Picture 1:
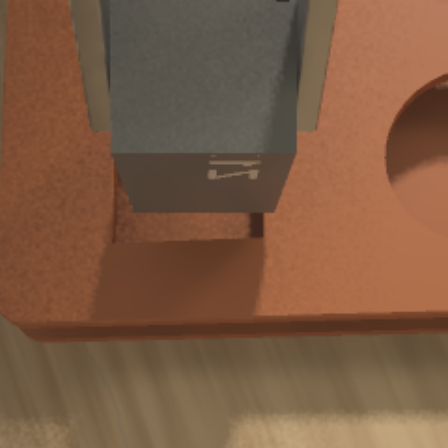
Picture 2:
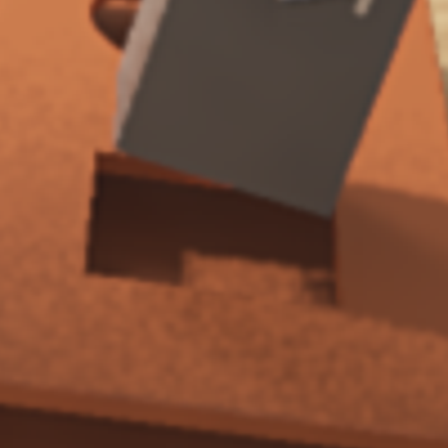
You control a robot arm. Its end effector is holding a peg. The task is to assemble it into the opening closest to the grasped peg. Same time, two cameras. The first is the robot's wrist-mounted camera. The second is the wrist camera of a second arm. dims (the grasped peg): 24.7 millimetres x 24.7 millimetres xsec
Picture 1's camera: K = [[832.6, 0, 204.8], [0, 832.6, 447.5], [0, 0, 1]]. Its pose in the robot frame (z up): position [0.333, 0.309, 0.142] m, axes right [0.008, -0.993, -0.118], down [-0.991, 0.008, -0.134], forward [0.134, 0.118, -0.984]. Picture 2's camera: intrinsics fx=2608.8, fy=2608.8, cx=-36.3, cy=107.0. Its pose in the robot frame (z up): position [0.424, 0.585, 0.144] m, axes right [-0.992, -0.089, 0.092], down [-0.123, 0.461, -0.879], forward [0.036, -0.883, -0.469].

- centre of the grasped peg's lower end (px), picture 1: (204, 141)
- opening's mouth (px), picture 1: (188, 167)
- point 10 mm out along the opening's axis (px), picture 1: (180, 141)
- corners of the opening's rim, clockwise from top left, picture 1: (115, 101), (264, 92), (264, 237), (112, 243)
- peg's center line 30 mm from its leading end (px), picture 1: (203, 75)
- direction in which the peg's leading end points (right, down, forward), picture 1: [0.00, -0.06, 1.00]
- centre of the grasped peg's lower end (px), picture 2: (220, 141)
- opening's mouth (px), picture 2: (213, 225)
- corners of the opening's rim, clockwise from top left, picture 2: (95, 150), (333, 180), (343, 307), (83, 274)
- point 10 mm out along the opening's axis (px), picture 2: (225, 148)
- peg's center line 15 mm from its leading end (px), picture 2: (264, 22)
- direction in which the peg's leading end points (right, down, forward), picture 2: [-0.29, 0.89, 0.36]
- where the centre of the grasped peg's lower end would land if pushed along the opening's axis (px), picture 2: (209, 207)
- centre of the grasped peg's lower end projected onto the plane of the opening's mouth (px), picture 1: (209, 164)
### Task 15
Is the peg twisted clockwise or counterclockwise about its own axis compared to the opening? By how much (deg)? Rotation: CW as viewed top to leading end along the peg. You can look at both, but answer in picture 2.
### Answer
0°
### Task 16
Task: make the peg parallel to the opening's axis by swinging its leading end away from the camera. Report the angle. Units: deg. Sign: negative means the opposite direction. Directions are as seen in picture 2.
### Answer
8
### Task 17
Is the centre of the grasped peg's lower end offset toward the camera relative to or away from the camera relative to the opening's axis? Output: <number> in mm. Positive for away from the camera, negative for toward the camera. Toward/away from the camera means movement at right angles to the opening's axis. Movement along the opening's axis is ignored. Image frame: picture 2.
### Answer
4
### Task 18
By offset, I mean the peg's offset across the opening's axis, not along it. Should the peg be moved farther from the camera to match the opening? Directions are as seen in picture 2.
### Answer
No
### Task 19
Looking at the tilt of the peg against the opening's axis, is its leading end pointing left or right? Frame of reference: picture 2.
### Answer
left
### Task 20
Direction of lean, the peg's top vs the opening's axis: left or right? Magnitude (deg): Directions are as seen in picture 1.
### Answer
right, 4°
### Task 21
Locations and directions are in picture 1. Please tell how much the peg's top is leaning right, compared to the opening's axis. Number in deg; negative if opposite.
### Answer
4
